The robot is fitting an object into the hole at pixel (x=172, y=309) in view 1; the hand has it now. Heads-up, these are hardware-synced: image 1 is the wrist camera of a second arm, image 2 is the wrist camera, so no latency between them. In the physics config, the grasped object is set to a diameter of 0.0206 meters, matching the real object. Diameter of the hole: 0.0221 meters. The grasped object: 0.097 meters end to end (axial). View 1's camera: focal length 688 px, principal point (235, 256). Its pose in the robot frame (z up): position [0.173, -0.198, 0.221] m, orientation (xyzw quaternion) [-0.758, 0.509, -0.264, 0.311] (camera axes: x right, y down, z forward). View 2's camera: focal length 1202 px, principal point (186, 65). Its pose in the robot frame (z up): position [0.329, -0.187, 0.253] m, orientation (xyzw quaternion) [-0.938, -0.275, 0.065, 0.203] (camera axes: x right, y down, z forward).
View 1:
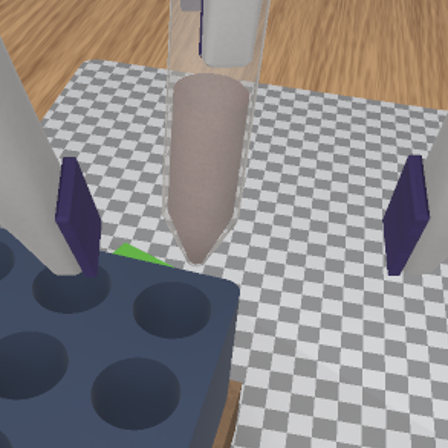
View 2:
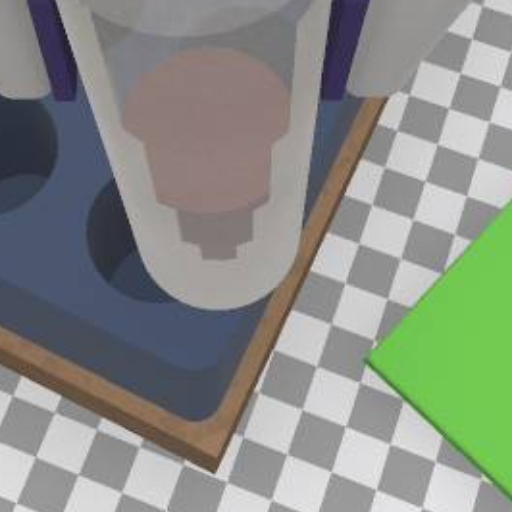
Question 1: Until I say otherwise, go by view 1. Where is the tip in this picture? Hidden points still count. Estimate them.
(195, 260)
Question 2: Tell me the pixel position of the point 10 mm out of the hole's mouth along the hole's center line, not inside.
(173, 283)
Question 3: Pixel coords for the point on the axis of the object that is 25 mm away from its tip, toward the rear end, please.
(202, 192)
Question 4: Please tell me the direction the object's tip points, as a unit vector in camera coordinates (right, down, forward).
[-0.11, 0.71, 0.69]
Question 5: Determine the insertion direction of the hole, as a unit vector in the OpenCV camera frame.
[-0.08, 0.74, 0.67]
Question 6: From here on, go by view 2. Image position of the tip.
(221, 265)
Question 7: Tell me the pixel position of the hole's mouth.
(159, 230)
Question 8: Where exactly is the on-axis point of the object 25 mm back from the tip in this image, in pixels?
(216, 213)
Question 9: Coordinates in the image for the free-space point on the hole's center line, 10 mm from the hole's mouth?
(157, 209)
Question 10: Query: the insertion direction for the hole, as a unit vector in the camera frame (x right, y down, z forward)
[0.01, 0.42, 0.91]
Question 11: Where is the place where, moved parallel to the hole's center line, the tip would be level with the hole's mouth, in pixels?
(220, 282)
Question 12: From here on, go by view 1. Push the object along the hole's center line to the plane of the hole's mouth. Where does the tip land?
(194, 284)
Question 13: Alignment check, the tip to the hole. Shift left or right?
left
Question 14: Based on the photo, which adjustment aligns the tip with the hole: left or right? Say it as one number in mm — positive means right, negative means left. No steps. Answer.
-6.0
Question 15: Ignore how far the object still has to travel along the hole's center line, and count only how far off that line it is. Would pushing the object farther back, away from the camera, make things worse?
Yes
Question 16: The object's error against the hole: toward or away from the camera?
Away
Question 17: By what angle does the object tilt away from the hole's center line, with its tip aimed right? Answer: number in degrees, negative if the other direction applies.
-1
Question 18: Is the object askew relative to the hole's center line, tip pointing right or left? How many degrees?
1 deg left
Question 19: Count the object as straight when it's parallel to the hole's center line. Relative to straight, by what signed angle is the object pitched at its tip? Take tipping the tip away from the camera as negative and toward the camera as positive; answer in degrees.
-2°
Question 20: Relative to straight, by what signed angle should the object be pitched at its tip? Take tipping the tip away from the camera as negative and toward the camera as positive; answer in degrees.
+2°
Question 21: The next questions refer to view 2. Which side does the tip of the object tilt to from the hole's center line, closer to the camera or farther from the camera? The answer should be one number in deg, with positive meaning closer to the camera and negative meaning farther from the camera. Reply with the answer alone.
-1
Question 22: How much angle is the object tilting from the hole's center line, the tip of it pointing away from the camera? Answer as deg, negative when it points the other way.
1
